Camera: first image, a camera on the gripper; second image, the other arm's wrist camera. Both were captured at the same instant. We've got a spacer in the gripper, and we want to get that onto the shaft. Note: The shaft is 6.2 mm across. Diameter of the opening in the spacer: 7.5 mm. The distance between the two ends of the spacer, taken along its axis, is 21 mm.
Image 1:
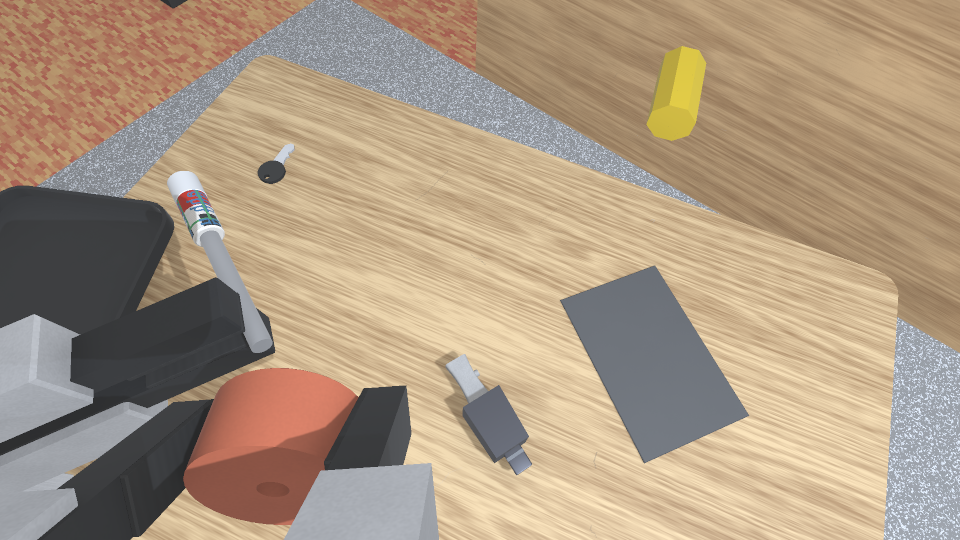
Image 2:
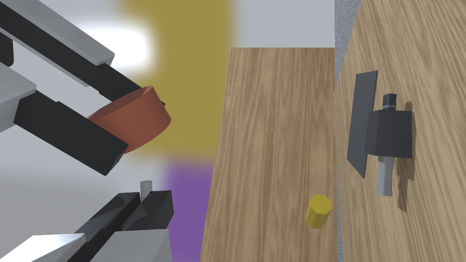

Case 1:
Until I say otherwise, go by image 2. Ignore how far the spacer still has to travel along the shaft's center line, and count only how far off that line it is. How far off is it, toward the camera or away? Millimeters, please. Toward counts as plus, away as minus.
-1.8 mm

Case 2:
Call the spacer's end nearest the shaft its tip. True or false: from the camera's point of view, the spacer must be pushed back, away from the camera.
False

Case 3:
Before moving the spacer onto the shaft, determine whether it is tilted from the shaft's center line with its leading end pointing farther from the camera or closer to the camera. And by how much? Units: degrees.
20° farther

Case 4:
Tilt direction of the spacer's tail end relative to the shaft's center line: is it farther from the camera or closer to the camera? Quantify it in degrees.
20° closer

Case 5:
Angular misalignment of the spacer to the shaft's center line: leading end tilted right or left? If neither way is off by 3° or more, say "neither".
right

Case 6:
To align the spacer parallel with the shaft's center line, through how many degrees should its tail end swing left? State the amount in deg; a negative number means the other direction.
-29

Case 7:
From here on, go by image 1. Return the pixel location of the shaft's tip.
[262, 346]

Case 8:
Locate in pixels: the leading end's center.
[293, 413]

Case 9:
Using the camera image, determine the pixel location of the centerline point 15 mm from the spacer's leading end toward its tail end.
[279, 466]

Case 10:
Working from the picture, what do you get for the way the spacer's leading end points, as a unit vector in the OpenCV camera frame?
[-0.04, -0.66, 0.75]

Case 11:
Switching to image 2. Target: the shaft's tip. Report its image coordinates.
[146, 181]

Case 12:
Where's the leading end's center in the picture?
[139, 135]

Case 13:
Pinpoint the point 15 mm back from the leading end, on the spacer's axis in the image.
[124, 112]

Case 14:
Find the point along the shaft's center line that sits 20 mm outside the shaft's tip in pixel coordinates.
[145, 145]

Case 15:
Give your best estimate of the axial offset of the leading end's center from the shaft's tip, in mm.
25.7

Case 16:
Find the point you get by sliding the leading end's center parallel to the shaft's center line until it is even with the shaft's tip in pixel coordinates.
[141, 181]

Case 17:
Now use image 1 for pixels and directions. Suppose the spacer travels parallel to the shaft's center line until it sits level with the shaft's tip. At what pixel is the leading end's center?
[258, 341]

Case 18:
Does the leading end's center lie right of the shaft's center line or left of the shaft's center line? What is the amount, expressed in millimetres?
0.3 mm left

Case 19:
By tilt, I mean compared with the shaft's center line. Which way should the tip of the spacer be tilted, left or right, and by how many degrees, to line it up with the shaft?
Left, 32 degrees

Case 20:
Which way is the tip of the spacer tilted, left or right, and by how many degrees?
Right, 32 degrees

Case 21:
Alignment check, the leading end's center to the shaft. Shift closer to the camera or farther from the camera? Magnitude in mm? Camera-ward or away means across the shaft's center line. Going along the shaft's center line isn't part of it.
3.2 mm farther

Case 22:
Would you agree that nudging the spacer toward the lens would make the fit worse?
Yes
